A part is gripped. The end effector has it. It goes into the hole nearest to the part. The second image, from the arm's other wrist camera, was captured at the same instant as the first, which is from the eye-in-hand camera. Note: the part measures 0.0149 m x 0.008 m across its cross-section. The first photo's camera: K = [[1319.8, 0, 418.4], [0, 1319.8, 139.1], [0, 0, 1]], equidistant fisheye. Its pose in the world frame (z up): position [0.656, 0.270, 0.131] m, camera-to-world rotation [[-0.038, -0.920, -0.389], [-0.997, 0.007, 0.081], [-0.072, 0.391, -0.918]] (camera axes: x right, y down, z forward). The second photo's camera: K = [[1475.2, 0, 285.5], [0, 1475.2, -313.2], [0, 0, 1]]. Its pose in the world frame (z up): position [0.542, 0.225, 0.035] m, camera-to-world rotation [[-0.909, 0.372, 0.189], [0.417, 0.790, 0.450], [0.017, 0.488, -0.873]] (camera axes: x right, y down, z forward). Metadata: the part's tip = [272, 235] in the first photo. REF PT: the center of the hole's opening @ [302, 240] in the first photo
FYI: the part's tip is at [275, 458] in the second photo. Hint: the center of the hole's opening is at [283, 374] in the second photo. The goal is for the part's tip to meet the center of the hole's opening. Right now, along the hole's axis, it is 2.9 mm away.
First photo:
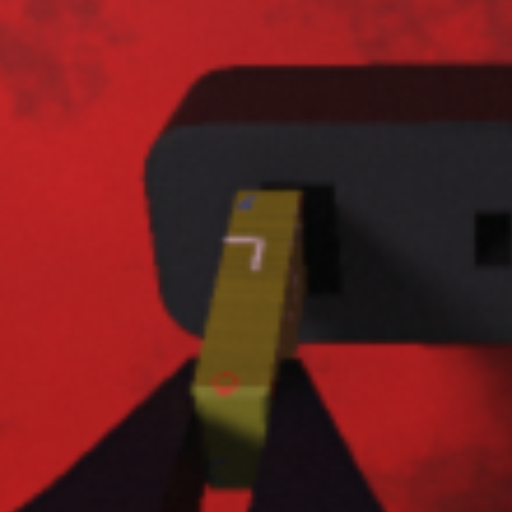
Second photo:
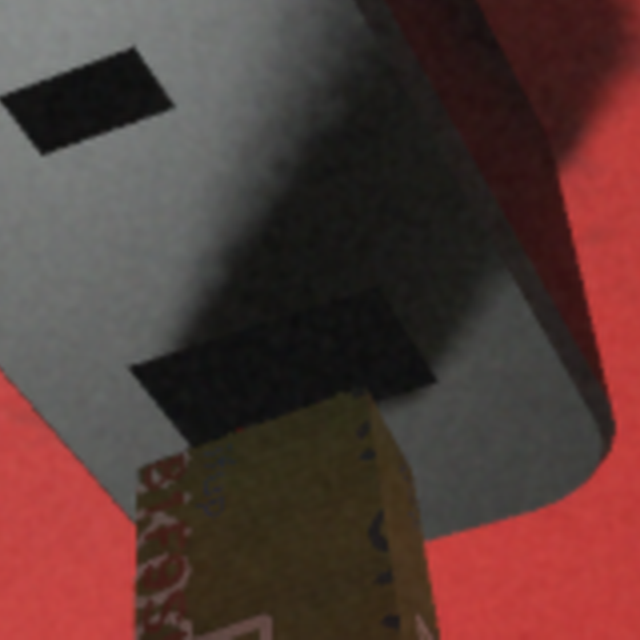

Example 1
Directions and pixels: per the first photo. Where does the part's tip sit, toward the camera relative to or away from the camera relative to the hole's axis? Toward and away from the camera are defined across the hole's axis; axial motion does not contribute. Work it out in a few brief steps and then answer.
The first photo: tip at [272, 235], hole at [302, 240]
The second photo: tip at [275, 458], hole at [283, 374]
Let g be the gap along the axis, d the offset away from the first photo's camera, and s the offset to the right in the first photo
s ≈ -4.0 mm
In the first photo it looks 0.6 mm out along the axis: 0.48 g + 0.87 d + 0.02 s = 0.6
In the second photo it looks 4.7 mm out along the axis: 0.81 g - 0.02 d - 0.58 s = 4.7
Solving: g = 2.9 mm, d = -0.8 mm
So: toward

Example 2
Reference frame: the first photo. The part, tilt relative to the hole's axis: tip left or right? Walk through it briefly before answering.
Tip at [272, 235]
30 mm back along its center line: [248, 377]
If it were straight, that would be at [227, 357]
The difference has a component of 25.8 px right
At about 8.87 px/mm, that's 25.8 / 8.87 = 2.9 mm
Its back end leans asin(2.9 / 30) = 6° that way, so its tip points left
So: left

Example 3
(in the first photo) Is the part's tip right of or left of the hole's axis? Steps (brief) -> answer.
Tip at [272, 235], hole at [302, 240]
Gap along the axis ≈ 2.9 mm
Pushed straight in, it lands at [276, 226]
Its miss has a component of 29.5 px left
Scale that way ≈ 7.45 px/mm
Offset = 29.5 / 7.45 = 4.0 mm
So: left

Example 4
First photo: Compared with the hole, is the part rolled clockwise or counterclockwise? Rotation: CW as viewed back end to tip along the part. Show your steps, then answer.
Across its tip, its midline runs from [248, 235] to [296, 236]
Matched to the hole, that would run from [248, 236] to [296, 235]
So it's rolled about 2° clockwise
So: clockwise

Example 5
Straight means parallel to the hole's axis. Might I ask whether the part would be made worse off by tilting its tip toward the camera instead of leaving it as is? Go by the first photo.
Yes

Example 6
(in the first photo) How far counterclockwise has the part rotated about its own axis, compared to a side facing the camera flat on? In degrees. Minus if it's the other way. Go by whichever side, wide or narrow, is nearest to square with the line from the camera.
12
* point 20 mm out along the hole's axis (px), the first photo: [277, 316]
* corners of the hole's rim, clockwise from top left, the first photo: [260, 184], [334, 183], [343, 295], [271, 295]
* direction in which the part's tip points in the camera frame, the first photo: [0.00, -0.47, 0.88]
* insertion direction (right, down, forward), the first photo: [0.07, -0.39, 0.92]
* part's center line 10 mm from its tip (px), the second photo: [287, 615]
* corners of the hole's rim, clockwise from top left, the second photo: [126, 367], [377, 286], [439, 382], [197, 456]
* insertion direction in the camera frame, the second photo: [-0.02, -0.49, 0.87]
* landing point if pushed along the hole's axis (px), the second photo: [274, 415]

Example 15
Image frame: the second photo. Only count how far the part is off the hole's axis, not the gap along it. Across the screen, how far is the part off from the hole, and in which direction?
0.6 mm to the left

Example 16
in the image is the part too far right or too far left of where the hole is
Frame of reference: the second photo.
too far left
